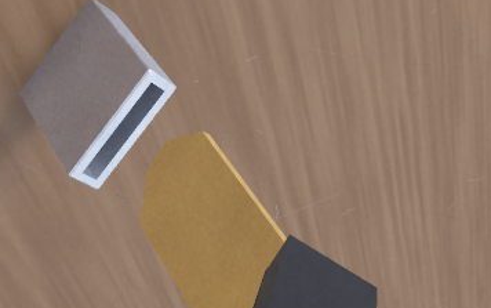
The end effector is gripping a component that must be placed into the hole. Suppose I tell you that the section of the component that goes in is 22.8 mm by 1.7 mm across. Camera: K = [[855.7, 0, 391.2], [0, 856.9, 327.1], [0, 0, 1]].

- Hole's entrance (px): [123, 132]
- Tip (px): [158, 157]
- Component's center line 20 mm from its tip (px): [198, 217]
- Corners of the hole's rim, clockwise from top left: [151, 82], [164, 91], [96, 180], [81, 173]
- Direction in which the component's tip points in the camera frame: [-0.52, -0.66, 0.54]
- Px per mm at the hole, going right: 4.7
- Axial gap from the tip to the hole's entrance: 19 mm
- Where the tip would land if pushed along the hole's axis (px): [123, 109]
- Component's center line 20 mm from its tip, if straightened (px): [200, 213]
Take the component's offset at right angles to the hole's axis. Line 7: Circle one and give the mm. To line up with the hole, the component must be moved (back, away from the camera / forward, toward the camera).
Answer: Back, away from the camera, 5 mm
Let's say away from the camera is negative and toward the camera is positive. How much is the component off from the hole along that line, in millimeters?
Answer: +5 mm
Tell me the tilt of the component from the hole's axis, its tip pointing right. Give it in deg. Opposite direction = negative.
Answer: +1.7
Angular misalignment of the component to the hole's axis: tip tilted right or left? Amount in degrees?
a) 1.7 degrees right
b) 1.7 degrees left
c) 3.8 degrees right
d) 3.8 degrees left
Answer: a
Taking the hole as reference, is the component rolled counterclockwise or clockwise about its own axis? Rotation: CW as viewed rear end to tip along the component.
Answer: Counterclockwise
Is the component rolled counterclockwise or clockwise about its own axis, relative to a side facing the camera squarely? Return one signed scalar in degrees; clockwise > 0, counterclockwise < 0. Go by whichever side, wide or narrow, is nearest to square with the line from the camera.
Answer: -29.7
